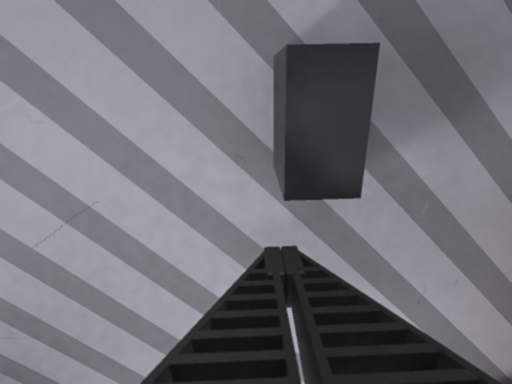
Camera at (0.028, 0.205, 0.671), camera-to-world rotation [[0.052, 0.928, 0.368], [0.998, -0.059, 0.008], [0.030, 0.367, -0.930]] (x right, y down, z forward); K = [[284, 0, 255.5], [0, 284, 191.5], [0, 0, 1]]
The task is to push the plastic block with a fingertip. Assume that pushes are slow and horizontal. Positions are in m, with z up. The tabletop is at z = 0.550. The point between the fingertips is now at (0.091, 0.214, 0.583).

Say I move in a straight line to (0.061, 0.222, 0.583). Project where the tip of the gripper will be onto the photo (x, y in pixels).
(304, 184)

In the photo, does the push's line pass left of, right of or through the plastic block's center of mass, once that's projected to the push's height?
Through it

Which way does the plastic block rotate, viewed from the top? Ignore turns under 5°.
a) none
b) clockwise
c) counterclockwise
a

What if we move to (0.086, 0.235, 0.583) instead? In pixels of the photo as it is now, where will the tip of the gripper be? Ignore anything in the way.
(338, 246)

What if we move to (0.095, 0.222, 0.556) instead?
(291, 231)

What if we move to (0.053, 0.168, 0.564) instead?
(153, 155)

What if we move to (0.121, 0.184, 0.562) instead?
(214, 291)
